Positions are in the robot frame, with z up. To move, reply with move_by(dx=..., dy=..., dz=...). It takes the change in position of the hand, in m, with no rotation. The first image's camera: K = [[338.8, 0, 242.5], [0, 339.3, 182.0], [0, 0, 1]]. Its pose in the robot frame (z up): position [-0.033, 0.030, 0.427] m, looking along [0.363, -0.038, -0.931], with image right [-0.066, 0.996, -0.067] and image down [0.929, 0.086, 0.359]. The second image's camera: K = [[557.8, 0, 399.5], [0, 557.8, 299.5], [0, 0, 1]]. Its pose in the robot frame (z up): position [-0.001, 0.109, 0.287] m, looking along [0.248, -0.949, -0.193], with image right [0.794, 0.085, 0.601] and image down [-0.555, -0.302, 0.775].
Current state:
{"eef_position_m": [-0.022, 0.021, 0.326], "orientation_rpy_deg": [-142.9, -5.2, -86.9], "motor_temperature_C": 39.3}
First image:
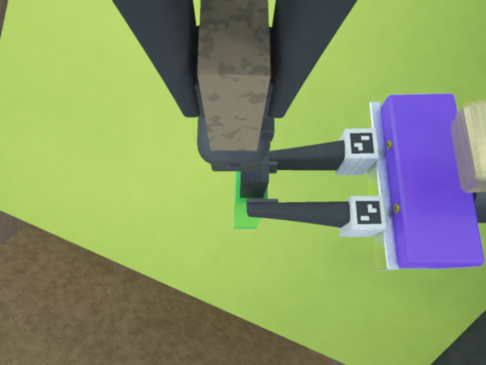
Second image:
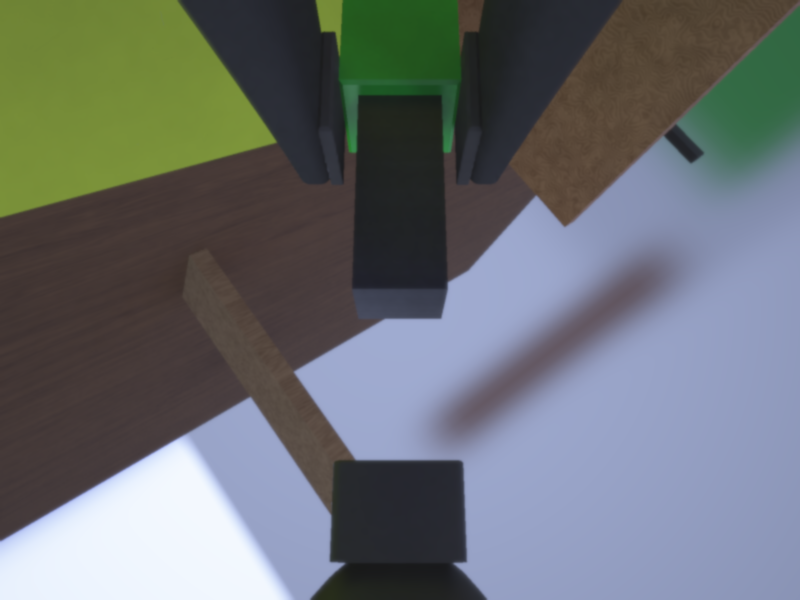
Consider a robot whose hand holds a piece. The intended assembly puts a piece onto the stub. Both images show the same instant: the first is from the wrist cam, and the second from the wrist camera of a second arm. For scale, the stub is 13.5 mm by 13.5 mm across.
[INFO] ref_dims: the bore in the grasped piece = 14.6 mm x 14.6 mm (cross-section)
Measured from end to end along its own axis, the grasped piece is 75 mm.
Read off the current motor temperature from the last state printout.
39.3 C
